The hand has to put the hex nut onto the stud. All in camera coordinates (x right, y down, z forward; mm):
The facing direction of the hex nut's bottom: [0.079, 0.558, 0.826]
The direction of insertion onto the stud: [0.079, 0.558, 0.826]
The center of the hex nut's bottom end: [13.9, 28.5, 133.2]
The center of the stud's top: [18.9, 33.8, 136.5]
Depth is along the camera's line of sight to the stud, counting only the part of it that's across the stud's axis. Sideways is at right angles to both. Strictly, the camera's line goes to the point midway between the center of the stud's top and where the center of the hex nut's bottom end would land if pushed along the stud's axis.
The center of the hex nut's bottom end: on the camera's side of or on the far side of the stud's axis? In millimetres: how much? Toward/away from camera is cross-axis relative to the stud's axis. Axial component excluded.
2 mm to the far side
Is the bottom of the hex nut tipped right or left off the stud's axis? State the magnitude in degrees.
0°
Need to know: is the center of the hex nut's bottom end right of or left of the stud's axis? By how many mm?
5 mm left
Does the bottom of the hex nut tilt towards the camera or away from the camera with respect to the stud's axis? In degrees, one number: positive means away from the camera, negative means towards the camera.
0
